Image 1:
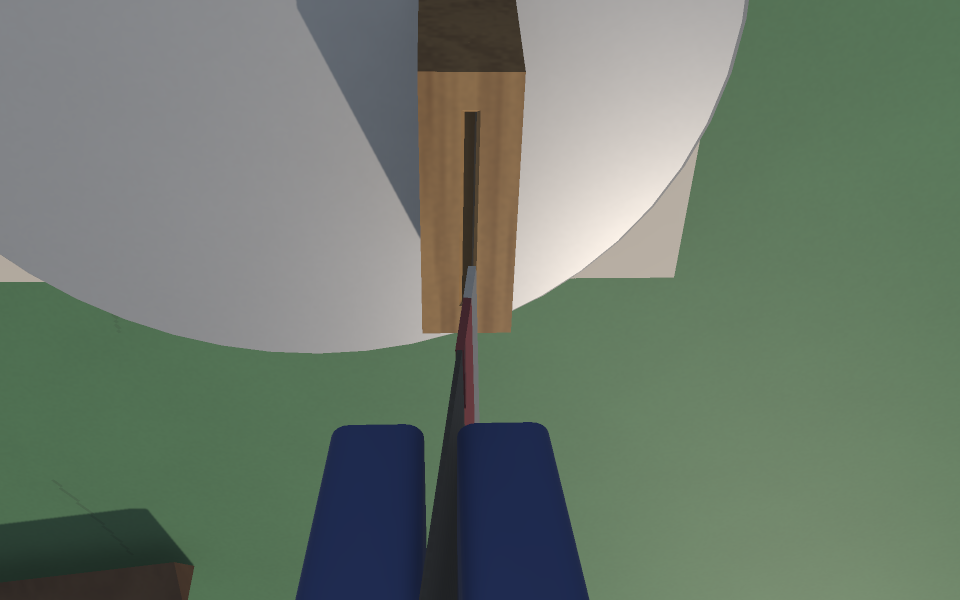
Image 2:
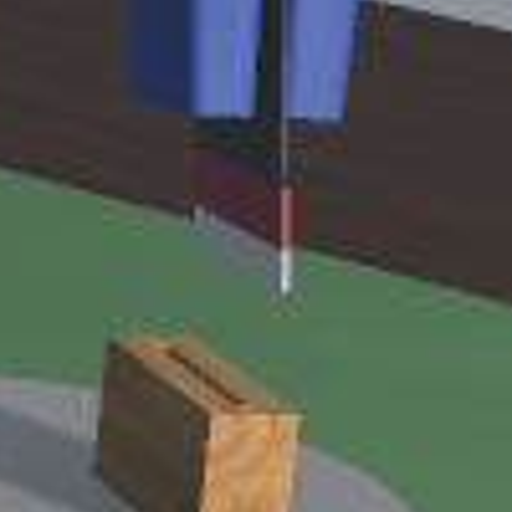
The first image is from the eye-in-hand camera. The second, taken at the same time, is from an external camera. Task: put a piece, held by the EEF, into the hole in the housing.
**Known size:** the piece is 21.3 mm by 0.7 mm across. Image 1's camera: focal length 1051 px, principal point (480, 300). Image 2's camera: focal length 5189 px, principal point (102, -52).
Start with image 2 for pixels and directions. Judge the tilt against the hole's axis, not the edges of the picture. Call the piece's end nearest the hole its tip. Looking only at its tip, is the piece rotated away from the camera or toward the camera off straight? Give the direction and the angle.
Away from the camera, 2°

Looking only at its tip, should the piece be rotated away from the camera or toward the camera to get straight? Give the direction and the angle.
Toward the camera, 2°

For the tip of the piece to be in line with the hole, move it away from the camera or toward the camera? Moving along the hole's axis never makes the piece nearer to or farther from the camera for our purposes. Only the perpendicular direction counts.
Away

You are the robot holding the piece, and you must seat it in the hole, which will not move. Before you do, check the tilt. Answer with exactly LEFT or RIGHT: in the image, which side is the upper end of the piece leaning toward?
LEFT

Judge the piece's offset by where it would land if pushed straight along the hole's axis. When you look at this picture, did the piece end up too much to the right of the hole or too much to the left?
right

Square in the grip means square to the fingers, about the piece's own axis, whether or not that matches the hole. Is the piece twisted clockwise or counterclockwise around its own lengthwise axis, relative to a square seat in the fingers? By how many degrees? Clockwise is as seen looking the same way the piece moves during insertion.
2° counterclockwise

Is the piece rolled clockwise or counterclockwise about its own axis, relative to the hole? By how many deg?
2° counterclockwise

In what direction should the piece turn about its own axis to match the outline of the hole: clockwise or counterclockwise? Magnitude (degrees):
2° clockwise
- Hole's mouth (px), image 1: (468, 215)
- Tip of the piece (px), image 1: (474, 361)
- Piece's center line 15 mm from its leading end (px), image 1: (456, 496)
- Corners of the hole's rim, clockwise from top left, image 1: (464, 113), (477, 113), (472, 303), (461, 303)
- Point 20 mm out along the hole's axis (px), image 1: (476, 370)
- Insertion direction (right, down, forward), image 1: [-0.04, -0.66, 0.75]
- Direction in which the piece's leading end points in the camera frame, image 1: [0.09, -0.64, 0.76]
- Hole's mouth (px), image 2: (201, 374)
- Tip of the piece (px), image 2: (241, 268)
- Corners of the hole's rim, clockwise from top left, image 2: (158, 345), (167, 345), (245, 403), (235, 403)
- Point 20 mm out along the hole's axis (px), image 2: (223, 174)
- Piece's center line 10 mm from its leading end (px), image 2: (240, 166)
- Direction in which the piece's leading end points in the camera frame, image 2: [0.02, 0.98, 0.18]
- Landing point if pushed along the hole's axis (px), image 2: (227, 392)
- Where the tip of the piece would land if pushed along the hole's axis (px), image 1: (470, 271)
